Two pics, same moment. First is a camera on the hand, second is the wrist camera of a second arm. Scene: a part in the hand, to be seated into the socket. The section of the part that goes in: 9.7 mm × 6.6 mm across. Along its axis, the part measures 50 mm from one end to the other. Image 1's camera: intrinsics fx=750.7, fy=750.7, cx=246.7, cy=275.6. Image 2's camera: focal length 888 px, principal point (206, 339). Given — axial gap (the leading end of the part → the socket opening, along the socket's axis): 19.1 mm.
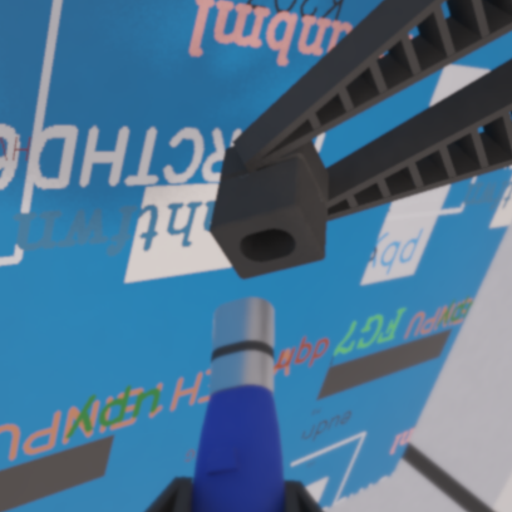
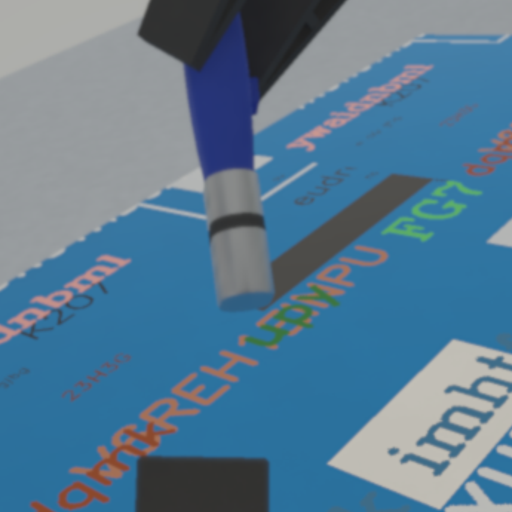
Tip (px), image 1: (244, 310)
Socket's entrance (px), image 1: (267, 245)
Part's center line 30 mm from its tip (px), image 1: (237, 500)
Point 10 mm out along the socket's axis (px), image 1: (262, 287)
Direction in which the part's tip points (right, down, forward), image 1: [0.03, -0.80, 0.59]
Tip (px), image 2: (246, 302)
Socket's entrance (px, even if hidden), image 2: (203, 463)
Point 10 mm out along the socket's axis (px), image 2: (204, 376)
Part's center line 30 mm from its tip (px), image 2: (215, 72)
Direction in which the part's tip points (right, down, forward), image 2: [0.12, 0.97, -0.20]
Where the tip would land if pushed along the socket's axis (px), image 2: (244, 464)
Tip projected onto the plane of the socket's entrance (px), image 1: (255, 227)
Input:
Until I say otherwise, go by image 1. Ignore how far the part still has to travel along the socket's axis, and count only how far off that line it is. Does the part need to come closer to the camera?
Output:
No.
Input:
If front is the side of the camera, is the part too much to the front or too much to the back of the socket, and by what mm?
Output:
Too much to the front, 4.1 mm.
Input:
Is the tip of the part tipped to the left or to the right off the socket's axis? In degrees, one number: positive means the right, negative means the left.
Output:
-5
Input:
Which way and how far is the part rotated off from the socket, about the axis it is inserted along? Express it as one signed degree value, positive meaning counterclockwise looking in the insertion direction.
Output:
+2°
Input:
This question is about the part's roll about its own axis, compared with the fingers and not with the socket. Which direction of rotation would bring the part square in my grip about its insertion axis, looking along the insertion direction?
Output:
Clockwise
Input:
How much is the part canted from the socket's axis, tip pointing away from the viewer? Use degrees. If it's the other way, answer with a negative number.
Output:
-6
